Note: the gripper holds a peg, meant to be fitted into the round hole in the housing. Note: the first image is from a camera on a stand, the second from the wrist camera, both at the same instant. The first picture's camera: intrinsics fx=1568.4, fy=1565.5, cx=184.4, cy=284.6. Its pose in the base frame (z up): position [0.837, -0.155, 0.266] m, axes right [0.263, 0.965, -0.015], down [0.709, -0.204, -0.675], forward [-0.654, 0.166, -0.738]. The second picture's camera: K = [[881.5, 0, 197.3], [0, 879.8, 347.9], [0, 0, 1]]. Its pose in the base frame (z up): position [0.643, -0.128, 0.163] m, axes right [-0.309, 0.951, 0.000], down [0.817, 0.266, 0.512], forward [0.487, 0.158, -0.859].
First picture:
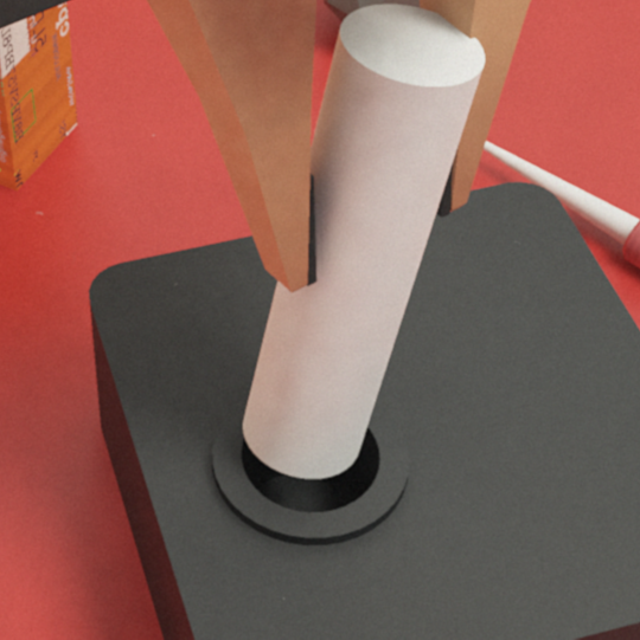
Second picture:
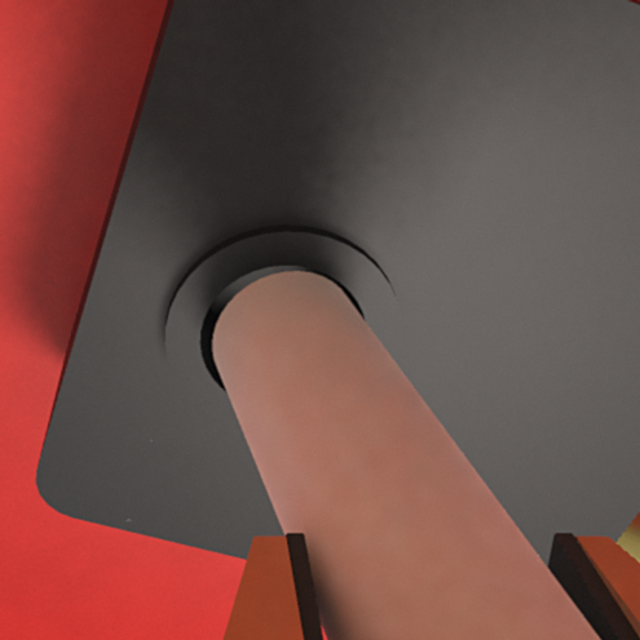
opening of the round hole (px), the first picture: (310, 454)
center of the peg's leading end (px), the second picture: (284, 337)
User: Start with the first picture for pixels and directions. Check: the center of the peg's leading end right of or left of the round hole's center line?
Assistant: left
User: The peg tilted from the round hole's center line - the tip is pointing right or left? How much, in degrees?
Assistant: left, 8°
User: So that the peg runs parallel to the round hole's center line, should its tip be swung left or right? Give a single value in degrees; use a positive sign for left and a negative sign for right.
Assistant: -8
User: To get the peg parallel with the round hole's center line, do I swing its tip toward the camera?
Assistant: no
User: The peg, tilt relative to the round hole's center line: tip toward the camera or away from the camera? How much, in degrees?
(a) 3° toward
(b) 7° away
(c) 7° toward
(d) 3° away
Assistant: c
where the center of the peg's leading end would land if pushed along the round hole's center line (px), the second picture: (282, 325)
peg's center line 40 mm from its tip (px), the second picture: (404, 551)
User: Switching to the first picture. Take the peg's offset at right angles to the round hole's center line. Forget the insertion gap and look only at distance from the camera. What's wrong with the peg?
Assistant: Too far from the camera.
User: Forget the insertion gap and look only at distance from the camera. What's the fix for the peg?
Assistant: Move it toward the camera.
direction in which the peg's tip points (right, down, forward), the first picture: [-0.14, 0.74, 0.65]
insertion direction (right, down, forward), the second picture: [0.00, -0.51, 0.86]
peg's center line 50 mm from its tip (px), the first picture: (370, 191)
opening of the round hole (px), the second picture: (283, 340)
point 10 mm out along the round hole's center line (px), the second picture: (289, 381)
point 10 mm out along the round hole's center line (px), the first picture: (313, 416)
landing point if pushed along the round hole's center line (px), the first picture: (300, 445)
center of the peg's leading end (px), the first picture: (301, 433)
